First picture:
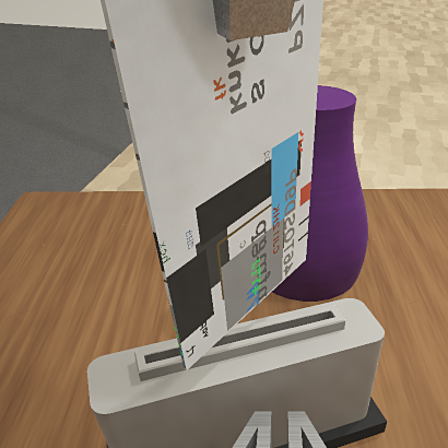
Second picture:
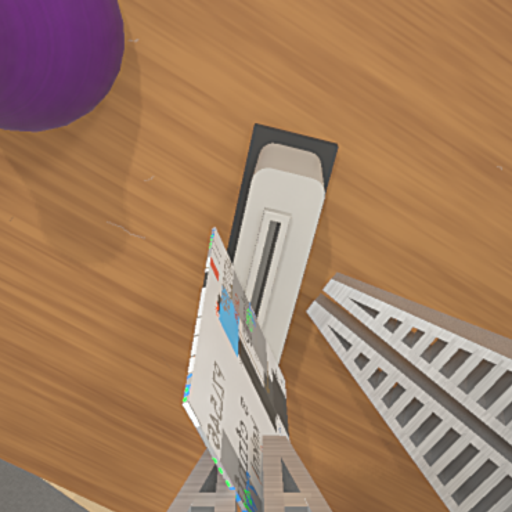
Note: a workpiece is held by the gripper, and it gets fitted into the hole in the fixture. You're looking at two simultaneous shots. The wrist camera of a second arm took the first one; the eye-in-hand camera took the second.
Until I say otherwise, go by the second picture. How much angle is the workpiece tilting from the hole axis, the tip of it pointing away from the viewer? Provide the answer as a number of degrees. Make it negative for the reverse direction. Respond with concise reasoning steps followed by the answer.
If it were straight, the workpiece would be seen about 24° from end-on
It's seen about 26° from end-on
Its back end leans 26 - 24 = 2° away from the viewer, so its tip points toward the viewer
=> -2
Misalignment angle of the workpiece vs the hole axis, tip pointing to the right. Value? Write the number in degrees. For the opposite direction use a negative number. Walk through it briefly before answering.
Tip at (250, 308)
50 mm back along its center line: (250, 405)
If it were straight, that would be at (235, 399)
The difference has a component of 15.3 px to the right
At about 4.41 px/mm, that's 15.3 / 4.41 = 3.5 mm
Its back end leans asin(3.5 / 50) = 4° that way, so its tip points to the left
=> -4
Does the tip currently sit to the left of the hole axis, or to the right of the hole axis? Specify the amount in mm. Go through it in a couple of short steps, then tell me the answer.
Tip at (250, 308), hole at (254, 307)
Gap along the axis ≈ 8.2 mm
Pushed straight in, it lands at (252, 297)
Its miss has a component of 3.5 px to the left
Scale that way ≈ 3.25 px/mm
Offset = 3.5 / 3.25 = 1.1 mm
=> left, 1.1 mm
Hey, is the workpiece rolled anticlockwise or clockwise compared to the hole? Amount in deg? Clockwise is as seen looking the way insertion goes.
anticlockwise, 35°
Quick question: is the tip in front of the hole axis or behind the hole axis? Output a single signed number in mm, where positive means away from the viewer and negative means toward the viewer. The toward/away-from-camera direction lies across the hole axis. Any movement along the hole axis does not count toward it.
-3.1
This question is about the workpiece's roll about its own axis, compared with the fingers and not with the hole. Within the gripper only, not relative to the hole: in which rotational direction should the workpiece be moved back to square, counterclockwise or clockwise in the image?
Clockwise
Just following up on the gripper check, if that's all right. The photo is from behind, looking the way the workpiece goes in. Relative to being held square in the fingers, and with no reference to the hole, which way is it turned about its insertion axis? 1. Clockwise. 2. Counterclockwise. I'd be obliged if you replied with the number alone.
2
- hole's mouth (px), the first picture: (244, 335)
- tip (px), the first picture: (252, 308)
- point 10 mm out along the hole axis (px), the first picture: (242, 308)
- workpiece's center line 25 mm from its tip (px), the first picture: (248, 233)
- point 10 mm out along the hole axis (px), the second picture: (252, 321)
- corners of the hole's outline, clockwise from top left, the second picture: (270, 220), (281, 223), (240, 385), (230, 382)
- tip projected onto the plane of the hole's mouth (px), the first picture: (253, 329)
